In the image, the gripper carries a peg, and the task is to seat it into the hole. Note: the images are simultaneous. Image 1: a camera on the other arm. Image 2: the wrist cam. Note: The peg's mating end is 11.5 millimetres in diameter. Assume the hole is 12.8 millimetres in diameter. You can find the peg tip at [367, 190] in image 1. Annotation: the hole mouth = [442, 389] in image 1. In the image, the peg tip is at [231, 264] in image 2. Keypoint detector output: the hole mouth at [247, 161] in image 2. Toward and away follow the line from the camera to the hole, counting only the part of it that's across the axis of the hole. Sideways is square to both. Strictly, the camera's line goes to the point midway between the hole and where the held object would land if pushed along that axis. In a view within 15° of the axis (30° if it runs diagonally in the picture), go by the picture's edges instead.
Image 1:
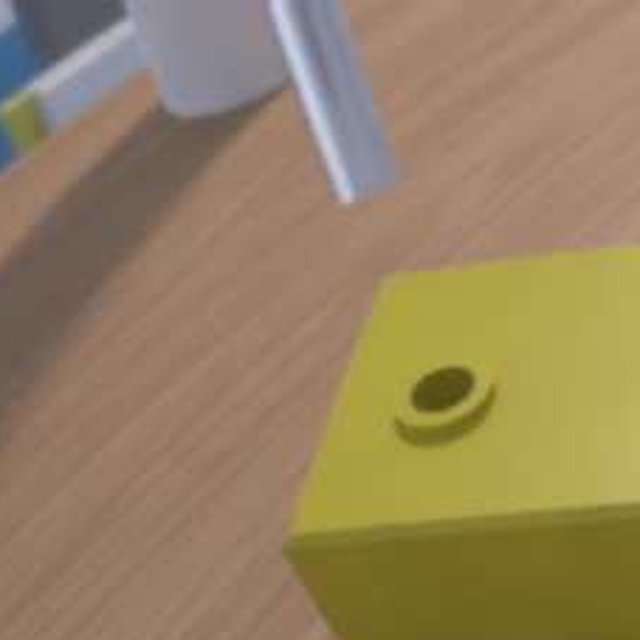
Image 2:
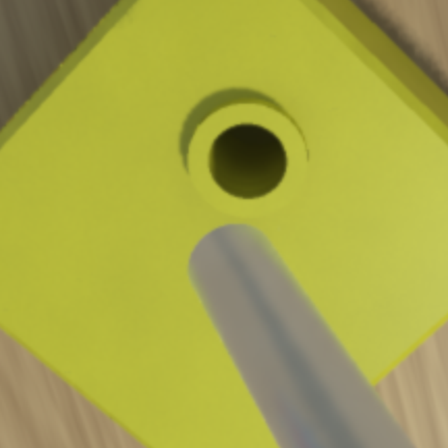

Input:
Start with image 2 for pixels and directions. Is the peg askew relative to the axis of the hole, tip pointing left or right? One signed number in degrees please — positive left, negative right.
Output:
20
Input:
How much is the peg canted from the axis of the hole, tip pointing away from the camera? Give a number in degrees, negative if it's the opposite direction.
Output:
-2
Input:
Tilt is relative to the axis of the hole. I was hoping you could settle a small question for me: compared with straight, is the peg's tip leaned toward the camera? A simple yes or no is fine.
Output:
Yes
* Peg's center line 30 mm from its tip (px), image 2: [310, 391]
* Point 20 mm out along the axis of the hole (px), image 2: [240, 202]
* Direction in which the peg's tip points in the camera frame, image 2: [-0.33, -0.42, 0.85]
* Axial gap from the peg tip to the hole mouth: 44 mm
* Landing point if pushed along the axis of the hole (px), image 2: [248, 161]
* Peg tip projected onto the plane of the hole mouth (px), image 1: [441, 389]
